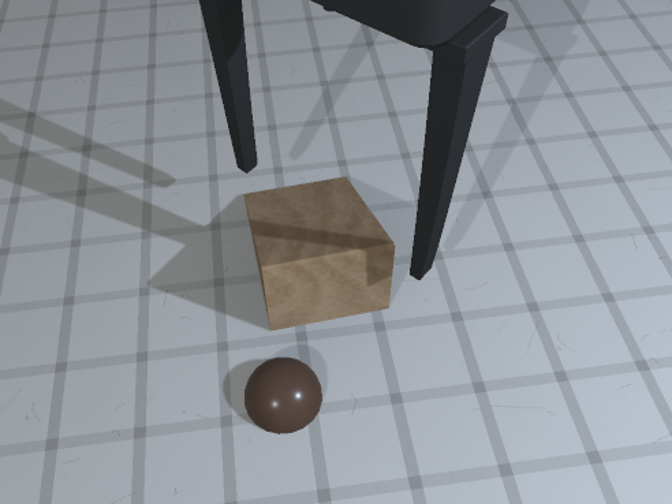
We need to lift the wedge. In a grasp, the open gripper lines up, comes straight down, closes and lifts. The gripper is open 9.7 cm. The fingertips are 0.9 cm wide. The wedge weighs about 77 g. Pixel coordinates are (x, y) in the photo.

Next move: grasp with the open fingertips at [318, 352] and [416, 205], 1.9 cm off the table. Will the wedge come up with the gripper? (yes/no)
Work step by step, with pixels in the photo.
Way in: clear.
The fingers overlap it by 2.8 cm from their tips.
They meet a corner or a slope.
That's too steep for friction to hold.
Answer: no
